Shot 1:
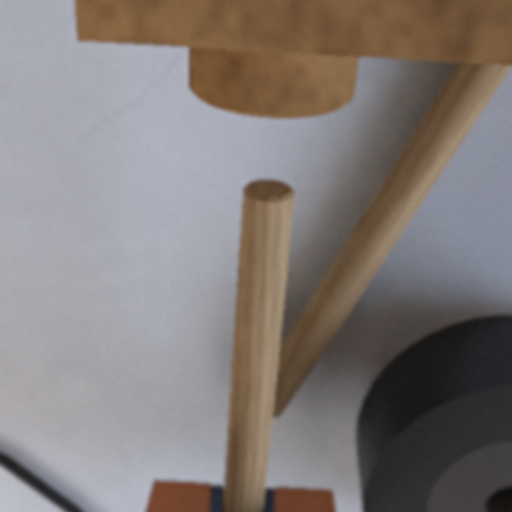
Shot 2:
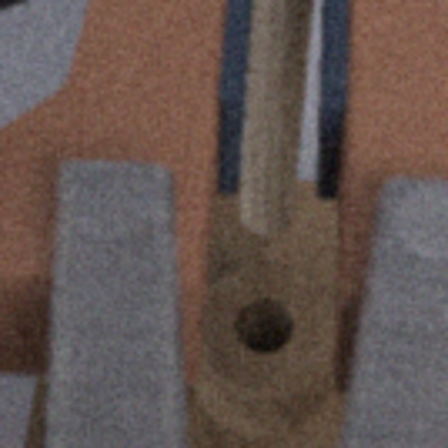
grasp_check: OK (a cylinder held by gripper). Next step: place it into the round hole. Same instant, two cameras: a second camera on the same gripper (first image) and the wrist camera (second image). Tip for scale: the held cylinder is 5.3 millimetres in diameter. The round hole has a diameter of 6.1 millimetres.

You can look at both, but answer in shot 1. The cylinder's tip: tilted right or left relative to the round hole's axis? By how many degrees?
right, 1 degree
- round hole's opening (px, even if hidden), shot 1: (271, 91)

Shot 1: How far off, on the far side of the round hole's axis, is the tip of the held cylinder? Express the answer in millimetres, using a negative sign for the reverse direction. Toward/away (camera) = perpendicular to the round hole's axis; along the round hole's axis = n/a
5.4

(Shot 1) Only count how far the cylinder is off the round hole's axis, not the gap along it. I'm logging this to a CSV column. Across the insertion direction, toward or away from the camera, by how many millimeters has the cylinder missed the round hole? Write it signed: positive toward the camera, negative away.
-5.4
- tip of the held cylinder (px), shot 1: (269, 187)
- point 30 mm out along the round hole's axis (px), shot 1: (254, 370)
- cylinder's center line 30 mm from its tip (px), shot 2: (283, 15)
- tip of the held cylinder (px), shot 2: (266, 214)
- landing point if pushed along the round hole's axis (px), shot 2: (263, 277)
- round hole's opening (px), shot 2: (264, 325)
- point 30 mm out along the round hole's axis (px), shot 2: (273, 144)
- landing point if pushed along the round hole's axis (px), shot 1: (276, 73)
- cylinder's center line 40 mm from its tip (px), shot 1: (244, 485)

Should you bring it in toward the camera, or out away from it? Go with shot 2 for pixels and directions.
In toward the camera

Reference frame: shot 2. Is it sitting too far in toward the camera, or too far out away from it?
Too far out away from it
